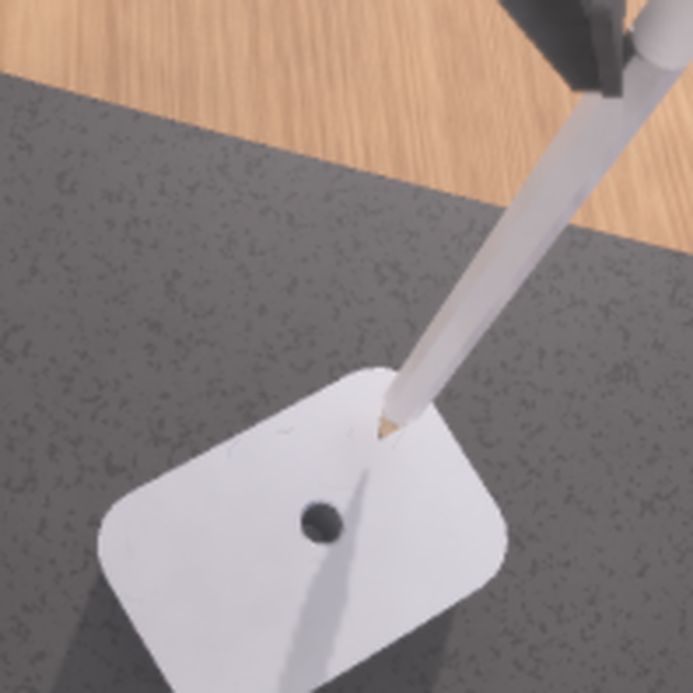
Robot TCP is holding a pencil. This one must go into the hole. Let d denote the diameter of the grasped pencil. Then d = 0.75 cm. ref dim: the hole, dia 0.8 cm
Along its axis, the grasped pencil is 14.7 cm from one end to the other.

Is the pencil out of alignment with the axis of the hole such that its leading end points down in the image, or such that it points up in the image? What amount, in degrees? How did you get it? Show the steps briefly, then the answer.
Leading end at (379, 438)
50 mm back along its center line: (449, 339)
If it were straight, that would be at (429, 376)
The difference has a component of 40.1 px up in the image
At about 6.18 px/mm, that's 40.1 / 6.18 = 6.5 mm
Its top leans asin(6.5 / 50) = 7° that way, so its leading end points down in the image
So: down, 7°
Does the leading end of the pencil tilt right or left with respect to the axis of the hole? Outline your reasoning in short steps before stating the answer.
Leading end at (379, 438)
50 mm back along its center line: (449, 339)
If it were straight, that would be at (429, 376)
The difference has a component of 18.3 px right
At about 6.32 px/mm, that's 18.3 / 6.32 = 2.9 mm
Its top leans asin(2.9 / 50) = 3° that way, so its leading end points left
So: left
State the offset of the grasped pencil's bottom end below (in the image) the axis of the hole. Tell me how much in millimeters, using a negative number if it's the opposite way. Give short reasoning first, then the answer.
Leading end at (379, 438), hole at (322, 523)
Gap along the axis ≈ 4.0 mm
Pushed straight in, it lands at (375, 442)
Its miss has a component of 86.6 px up in the image
Scale that way ≈ 5.13 px/mm
Offset = 86.6 / 5.13 = 16.9 mm
So: -16.9
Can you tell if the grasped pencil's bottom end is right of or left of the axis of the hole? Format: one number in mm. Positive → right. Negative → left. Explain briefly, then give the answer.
Leading end at (379, 438), hole at (322, 523)
Gap along the axis ≈ 4.0 mm
Pushed straight in, it lands at (375, 442)
Its miss has a component of 48.4 px right
Scale that way ≈ 5.21 px/mm
Offset = 48.4 / 5.21 = 9.3 mm
So: 9.3
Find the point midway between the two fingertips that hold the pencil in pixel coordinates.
(681, 41)
